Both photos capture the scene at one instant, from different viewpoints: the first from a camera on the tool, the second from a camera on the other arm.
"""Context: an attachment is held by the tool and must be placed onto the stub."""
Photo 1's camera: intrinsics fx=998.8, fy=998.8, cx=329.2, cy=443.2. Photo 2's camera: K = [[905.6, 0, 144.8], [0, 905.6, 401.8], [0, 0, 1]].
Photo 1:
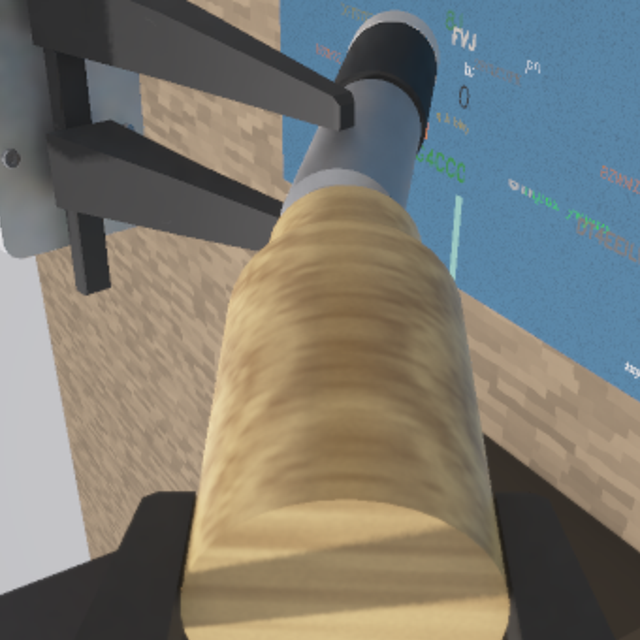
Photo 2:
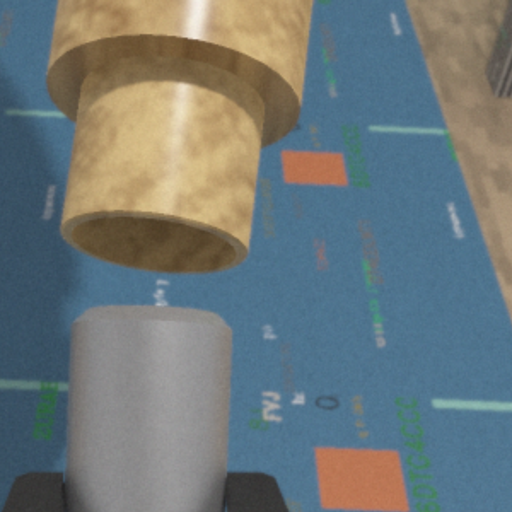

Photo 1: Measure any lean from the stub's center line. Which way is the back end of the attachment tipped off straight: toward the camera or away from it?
The back end is tipped away from the camera.
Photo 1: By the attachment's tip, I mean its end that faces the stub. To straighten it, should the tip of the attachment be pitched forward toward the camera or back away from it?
The tip should be pitched back away from the camera.
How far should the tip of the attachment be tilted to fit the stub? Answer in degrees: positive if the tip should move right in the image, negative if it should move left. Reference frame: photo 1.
+8.2°
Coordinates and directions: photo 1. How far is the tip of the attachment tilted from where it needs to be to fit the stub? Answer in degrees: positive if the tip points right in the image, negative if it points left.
-8.2°
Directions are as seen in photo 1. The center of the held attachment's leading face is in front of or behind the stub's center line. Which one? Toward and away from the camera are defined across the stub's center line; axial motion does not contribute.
In front
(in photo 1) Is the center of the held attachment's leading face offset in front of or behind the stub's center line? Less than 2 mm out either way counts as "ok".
ok
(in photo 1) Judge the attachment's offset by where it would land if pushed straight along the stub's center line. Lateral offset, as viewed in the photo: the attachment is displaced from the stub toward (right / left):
Right
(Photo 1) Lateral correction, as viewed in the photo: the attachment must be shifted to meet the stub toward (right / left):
Left
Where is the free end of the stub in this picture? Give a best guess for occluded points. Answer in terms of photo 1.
(338, 232)
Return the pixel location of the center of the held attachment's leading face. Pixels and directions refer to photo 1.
(345, 255)
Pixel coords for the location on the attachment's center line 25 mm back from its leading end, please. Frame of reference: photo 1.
(345, 340)
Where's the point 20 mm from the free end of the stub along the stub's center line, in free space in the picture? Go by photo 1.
(322, 283)
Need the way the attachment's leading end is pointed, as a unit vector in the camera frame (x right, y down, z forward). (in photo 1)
[0.01, -0.65, 0.76]
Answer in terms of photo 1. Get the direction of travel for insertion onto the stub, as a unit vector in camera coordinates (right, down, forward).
[0.14, -0.58, 0.81]
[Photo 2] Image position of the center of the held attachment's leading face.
(153, 246)
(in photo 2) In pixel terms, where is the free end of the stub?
(152, 313)
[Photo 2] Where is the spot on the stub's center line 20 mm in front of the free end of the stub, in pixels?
(158, 165)
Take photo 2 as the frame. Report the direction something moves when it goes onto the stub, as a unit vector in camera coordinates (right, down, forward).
[-0.04, 1.00, -0.01]
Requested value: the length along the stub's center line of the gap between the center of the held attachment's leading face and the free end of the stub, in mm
9
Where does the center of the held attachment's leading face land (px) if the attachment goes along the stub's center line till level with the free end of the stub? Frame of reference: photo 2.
(150, 315)
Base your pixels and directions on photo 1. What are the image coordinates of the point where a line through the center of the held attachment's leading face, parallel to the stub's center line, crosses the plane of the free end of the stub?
(352, 232)
